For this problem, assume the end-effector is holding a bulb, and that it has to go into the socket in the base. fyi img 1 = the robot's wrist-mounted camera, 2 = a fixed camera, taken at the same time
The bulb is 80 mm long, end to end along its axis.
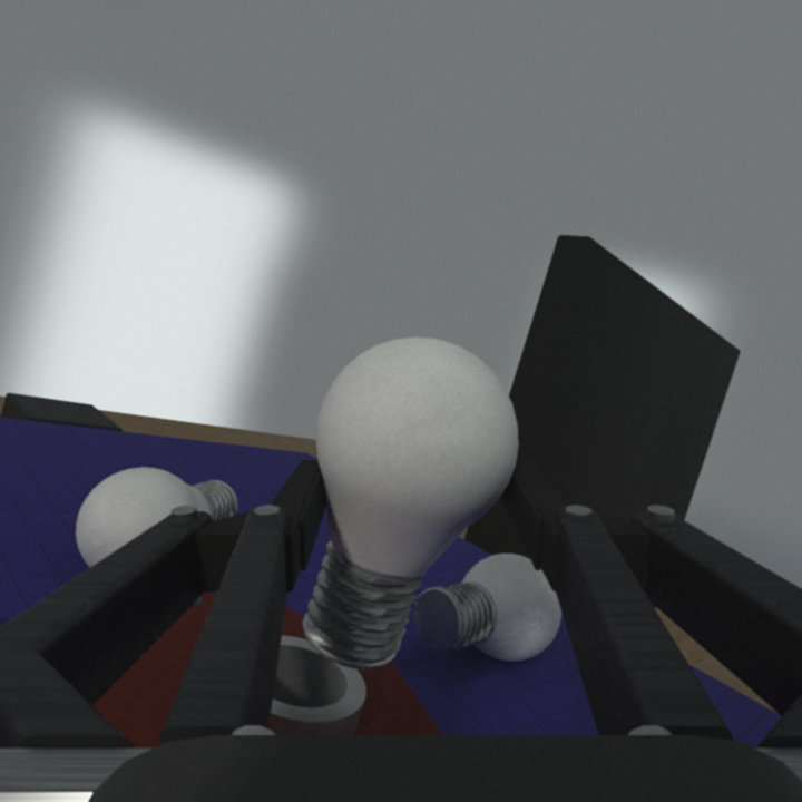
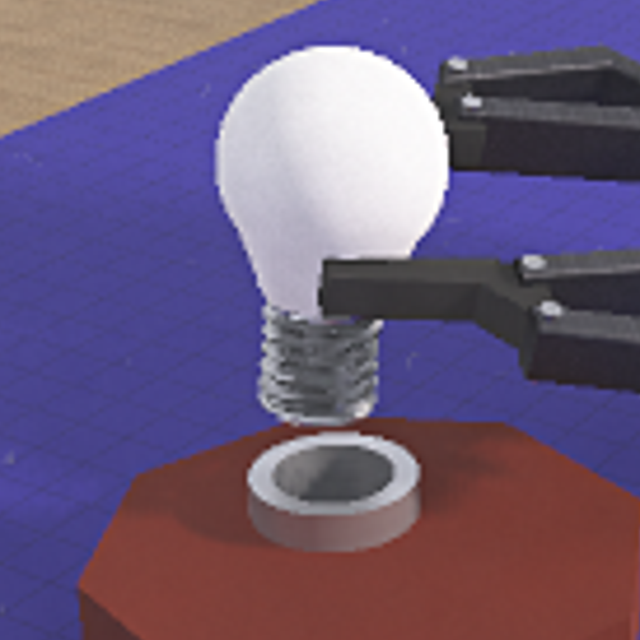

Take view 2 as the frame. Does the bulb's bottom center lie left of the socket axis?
Yes
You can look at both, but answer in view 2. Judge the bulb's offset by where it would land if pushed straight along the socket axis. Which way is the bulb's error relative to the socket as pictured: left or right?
Left
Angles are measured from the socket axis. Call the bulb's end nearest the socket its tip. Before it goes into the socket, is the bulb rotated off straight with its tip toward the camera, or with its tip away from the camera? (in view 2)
It's rotated with its tip toward the camera.
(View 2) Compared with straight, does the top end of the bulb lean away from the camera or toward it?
away
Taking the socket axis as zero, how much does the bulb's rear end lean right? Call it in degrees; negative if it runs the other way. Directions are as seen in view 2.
5.9
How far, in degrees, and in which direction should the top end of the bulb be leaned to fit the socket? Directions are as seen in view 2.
5.9° to the left
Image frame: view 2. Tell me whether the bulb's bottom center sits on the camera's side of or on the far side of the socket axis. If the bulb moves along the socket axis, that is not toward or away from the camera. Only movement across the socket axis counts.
Far side
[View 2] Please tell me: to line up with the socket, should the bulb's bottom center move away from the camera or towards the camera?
Towards
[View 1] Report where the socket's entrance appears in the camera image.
[296, 673]
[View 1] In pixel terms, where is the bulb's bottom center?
[349, 638]
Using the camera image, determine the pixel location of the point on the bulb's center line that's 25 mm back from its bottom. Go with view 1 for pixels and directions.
[378, 551]
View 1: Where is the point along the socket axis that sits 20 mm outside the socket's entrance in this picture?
[318, 600]
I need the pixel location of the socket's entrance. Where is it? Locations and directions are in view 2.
[333, 473]
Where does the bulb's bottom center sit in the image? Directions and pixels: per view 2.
[316, 403]
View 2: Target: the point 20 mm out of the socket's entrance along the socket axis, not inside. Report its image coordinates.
[329, 391]
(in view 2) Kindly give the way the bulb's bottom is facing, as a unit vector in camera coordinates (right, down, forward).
[-0.08, 0.91, 0.41]
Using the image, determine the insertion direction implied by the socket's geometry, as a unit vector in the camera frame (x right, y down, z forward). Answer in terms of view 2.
[0.02, 0.89, 0.45]
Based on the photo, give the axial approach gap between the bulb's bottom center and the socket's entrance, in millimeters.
12
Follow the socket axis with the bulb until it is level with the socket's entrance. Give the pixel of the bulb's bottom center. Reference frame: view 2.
[319, 452]
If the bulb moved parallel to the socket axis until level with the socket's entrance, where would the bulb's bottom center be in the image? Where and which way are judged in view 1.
[336, 682]
